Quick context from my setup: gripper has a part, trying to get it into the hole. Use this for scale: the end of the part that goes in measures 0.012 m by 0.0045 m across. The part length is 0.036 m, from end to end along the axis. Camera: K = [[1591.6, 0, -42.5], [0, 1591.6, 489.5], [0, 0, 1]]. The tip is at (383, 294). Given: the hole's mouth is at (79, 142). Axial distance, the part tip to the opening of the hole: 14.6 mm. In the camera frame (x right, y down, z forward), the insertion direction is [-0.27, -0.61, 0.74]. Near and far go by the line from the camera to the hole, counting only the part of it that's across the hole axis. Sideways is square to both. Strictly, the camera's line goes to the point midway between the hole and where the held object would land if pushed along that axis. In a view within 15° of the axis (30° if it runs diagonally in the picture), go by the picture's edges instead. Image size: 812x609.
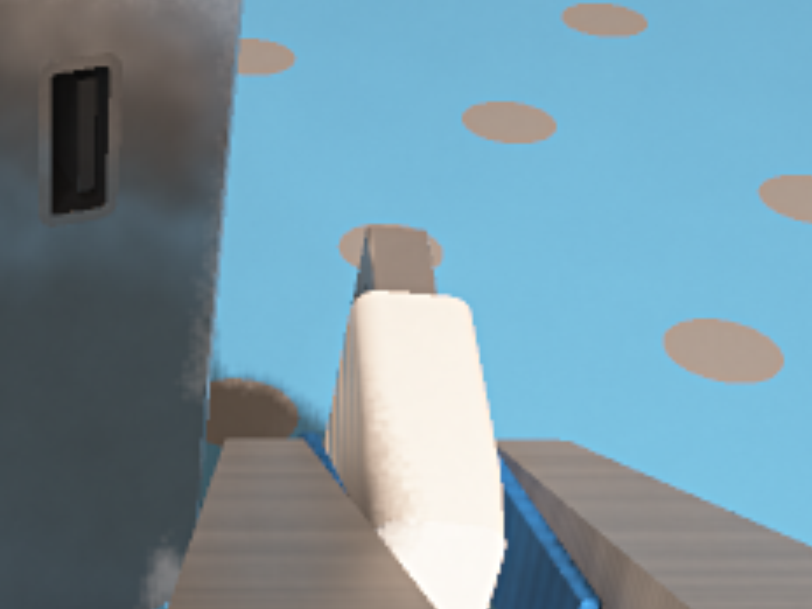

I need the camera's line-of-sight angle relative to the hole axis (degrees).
34 deg
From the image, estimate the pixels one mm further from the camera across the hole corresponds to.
10.8
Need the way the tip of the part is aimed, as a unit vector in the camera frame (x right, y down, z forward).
[0.15, -0.63, 0.77]
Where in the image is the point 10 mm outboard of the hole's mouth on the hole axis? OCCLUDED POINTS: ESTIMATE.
(123, 204)
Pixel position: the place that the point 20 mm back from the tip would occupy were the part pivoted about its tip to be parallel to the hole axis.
(521, 448)
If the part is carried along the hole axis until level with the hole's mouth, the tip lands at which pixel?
(302, 203)
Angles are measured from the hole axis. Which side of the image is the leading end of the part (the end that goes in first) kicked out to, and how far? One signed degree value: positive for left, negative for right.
-18°
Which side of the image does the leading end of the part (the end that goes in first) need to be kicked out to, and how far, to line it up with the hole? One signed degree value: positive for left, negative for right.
18°
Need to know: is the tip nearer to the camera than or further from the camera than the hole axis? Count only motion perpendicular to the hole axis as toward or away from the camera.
Further
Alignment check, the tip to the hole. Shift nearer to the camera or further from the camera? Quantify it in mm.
Nearer, 19.2 mm
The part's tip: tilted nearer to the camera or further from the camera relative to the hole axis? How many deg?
Further, 16 deg
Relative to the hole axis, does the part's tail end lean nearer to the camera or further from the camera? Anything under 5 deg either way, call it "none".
Nearer
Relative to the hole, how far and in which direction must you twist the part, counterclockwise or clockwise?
Twist it 2° counterclockwise.
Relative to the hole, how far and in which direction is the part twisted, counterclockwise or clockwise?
It's twisted 2° clockwise.
